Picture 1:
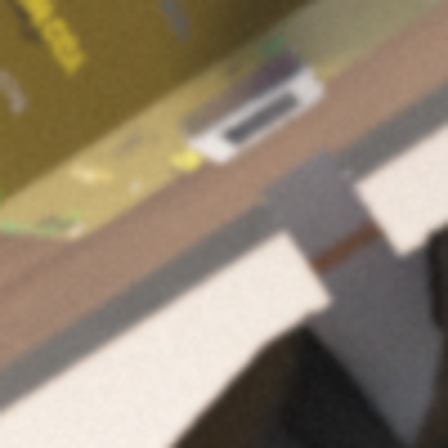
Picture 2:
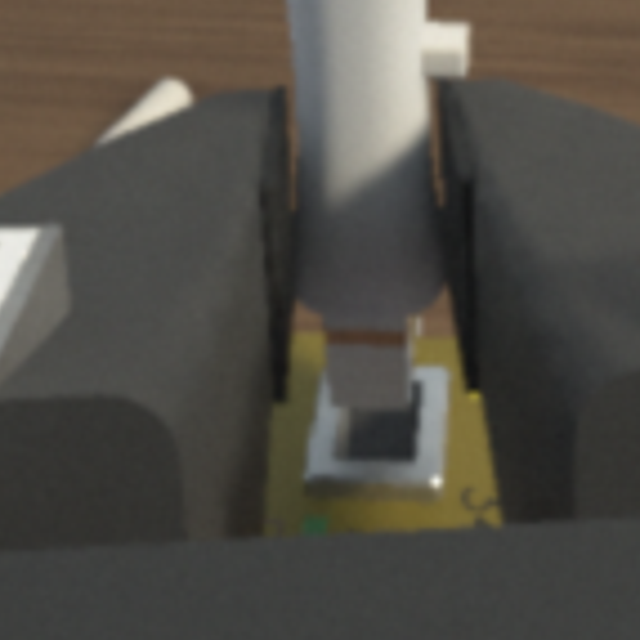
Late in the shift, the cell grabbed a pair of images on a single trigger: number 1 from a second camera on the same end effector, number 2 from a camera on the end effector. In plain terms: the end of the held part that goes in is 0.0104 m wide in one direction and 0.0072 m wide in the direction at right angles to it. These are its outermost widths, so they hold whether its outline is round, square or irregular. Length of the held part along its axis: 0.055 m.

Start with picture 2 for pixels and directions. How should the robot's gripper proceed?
It's lined up and straight, so guide it straight in.

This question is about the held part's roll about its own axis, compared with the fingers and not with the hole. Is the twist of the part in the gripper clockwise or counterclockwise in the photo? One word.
clockwise

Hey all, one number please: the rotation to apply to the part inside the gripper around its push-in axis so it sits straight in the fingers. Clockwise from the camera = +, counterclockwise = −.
-7.0°

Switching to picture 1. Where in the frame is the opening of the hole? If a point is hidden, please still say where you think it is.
(261, 119)

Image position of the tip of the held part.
(299, 173)

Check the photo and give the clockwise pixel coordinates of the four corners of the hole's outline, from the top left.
(215, 136), (289, 88), (304, 104), (236, 148)

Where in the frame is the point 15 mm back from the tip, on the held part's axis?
(388, 310)

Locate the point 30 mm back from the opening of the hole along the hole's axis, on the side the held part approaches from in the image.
(439, 393)

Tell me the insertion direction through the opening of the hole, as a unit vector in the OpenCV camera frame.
[-0.54, -0.84, 0.01]

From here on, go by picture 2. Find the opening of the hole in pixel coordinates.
(379, 418)

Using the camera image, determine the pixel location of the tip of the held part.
(374, 370)

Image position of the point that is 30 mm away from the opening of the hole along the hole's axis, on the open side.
(368, 150)

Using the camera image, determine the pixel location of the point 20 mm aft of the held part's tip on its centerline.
(366, 191)

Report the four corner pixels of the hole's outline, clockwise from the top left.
(343, 377), (424, 380), (416, 463), (330, 459)

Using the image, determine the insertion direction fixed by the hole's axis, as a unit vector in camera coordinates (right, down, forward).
[0.02, 0.85, 0.53]

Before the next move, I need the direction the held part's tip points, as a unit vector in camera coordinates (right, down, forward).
[0.03, 0.85, 0.53]

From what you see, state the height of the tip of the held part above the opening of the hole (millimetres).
6.1

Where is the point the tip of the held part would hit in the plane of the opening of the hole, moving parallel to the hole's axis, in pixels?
(376, 420)

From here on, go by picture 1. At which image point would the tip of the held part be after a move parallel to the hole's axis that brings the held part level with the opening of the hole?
(263, 118)

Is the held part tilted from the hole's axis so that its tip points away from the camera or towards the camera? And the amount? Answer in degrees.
0.0 degrees
